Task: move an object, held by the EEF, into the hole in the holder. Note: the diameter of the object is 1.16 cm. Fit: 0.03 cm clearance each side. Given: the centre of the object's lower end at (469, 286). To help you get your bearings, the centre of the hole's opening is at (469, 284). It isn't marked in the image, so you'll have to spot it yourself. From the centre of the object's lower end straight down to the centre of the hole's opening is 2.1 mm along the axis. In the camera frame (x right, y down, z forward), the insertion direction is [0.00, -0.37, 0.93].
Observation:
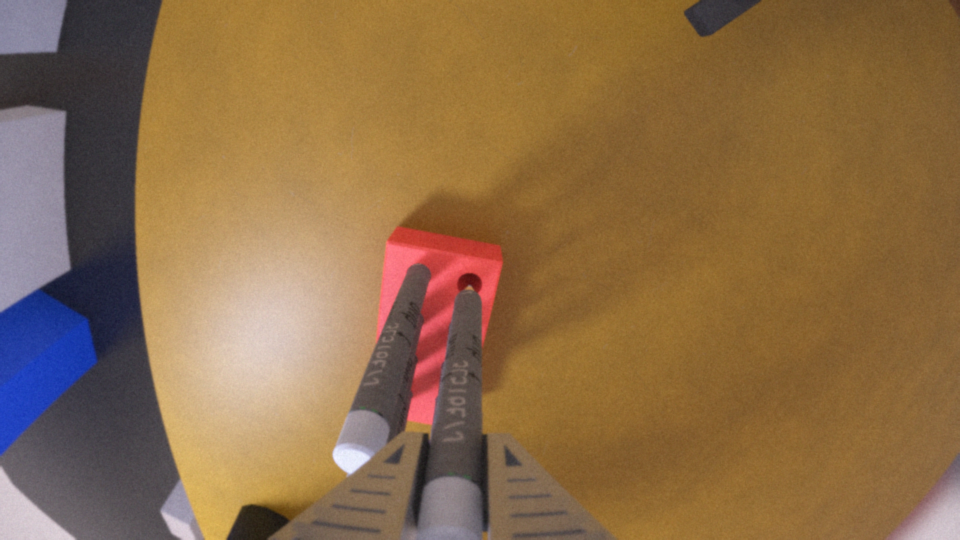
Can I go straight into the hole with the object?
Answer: Not yet. Tilt the object's rear end 5° away from the camera, pivoting on its leading end. Then slide it straight in.

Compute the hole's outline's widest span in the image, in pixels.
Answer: 25

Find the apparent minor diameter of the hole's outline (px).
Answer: 23

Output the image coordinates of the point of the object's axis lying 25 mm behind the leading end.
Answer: (467, 306)

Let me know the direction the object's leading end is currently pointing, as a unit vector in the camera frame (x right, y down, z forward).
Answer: [0.00, -0.29, 0.96]

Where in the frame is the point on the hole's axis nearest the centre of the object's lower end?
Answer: (469, 286)

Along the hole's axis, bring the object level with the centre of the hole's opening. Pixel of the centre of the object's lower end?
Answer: (469, 284)

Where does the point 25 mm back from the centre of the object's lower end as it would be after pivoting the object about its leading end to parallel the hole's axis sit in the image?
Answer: (468, 311)
